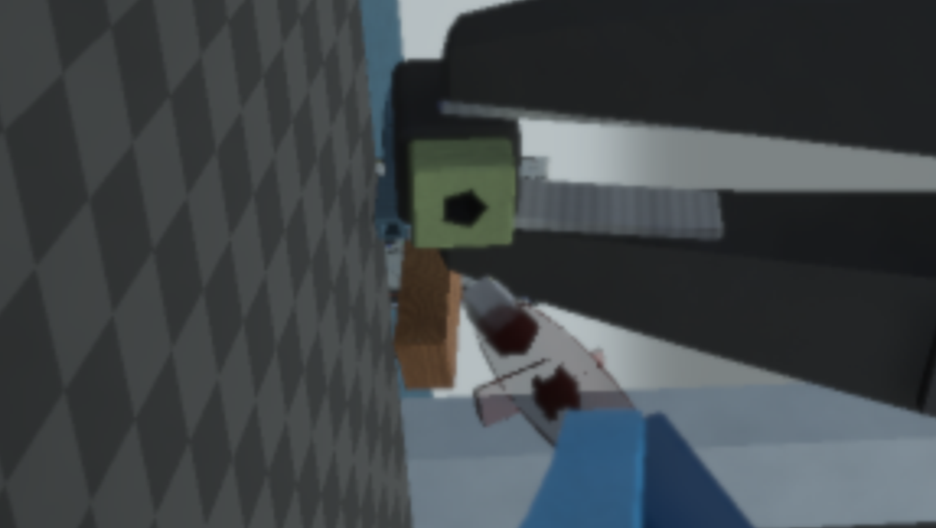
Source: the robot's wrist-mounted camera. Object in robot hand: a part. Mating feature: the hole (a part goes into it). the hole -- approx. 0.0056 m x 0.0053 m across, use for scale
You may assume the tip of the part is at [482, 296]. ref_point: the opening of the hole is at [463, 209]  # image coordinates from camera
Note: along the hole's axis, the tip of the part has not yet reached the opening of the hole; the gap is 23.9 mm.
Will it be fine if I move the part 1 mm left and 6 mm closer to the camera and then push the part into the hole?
No. That move goes the wrong way. Tilt the part's rear end 19° left and 6° farther from the camera, pivoting on its tip. Turn it 8° clockwise, as seen from its rear end. Shift the part 1 mm left and 6 mm farther from the camera. Then slide it straight in.
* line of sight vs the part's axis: 38°
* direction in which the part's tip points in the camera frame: [-0.55, -0.38, 0.74]
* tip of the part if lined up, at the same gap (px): [481, 344]
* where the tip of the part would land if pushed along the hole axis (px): [464, 164]
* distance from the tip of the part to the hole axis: 6 mm
